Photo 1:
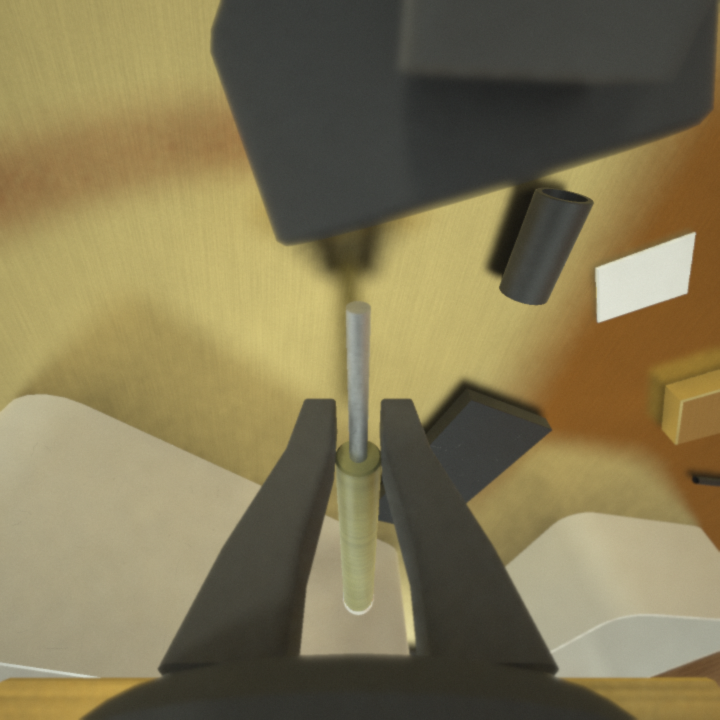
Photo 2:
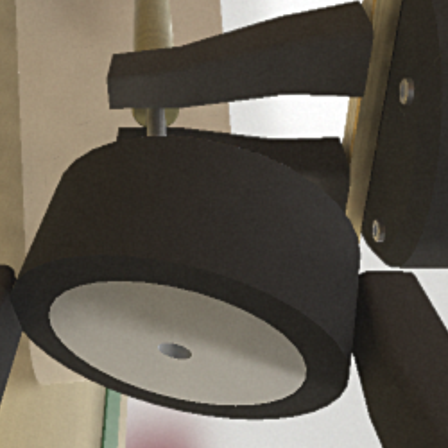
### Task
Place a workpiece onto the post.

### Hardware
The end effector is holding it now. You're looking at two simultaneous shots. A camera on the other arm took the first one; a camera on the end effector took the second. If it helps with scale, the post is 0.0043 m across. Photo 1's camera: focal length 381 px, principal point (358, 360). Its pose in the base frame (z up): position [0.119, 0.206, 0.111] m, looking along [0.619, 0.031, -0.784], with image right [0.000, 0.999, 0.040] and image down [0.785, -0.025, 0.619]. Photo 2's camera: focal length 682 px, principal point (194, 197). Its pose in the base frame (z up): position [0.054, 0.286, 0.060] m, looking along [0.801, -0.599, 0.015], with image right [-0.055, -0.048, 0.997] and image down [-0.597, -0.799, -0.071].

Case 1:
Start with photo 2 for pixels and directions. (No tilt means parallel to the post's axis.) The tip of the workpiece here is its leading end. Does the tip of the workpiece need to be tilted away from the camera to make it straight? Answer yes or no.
yes
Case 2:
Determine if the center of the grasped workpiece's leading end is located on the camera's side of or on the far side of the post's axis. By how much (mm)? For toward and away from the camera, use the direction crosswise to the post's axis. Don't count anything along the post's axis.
camera's side, 12.0 mm
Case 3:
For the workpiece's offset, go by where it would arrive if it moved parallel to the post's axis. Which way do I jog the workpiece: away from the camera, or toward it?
away
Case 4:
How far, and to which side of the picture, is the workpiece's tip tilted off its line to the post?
16.8° to the right
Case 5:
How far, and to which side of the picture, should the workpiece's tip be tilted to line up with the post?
16.8° to the left
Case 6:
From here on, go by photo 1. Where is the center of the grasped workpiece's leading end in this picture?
(457, 191)
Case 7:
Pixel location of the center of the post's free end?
(358, 307)
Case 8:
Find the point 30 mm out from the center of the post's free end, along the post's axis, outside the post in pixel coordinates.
(358, 92)
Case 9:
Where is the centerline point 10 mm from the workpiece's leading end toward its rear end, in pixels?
(441, 99)
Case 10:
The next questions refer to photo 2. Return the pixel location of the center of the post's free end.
(159, 218)
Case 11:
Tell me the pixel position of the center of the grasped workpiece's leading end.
(204, 237)
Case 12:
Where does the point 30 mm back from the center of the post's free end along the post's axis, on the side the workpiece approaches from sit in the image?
(163, 343)
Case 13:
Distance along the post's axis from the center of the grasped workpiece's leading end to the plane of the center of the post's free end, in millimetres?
20.5 mm
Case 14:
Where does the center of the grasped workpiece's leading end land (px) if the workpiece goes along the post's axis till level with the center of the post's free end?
(195, 162)
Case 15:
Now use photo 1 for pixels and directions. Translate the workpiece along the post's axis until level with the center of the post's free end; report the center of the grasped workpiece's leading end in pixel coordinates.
(436, 329)
